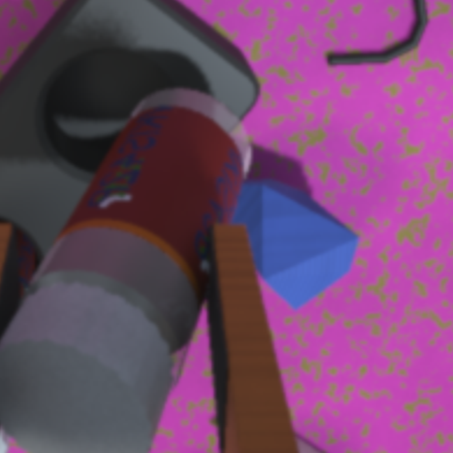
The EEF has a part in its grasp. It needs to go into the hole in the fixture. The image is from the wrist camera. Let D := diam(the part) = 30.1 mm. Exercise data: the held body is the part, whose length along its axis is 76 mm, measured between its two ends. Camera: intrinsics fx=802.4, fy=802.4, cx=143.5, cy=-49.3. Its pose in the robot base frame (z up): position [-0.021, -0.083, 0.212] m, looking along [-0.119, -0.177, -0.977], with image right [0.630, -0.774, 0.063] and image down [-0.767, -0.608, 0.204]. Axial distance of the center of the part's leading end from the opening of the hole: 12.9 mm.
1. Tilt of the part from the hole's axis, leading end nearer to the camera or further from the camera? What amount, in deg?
6 degrees nearer

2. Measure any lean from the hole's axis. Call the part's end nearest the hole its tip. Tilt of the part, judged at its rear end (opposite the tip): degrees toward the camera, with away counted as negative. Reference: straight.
-6°

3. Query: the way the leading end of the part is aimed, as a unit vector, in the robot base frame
[0.35, -0.18, -0.92]

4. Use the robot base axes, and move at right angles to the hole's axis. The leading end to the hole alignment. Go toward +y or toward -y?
+y

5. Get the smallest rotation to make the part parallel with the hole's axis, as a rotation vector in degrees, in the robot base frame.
[11, 21, 0]

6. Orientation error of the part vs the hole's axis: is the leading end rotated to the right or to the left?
Right

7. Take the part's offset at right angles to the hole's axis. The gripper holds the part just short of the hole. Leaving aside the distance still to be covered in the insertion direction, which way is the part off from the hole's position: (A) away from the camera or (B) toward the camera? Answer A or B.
A

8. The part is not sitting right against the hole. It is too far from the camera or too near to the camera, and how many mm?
Too far from the camera, by 3 mm.

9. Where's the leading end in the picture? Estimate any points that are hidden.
(190, 139)

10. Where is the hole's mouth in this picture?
(108, 117)

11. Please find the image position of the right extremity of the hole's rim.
(173, 106)

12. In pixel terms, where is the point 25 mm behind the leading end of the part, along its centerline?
(160, 204)

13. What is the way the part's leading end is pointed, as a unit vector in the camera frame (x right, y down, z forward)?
[0.31, -0.35, 0.89]

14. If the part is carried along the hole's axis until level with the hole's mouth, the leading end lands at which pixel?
(184, 117)

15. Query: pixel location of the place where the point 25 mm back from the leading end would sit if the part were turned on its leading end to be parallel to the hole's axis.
(204, 191)
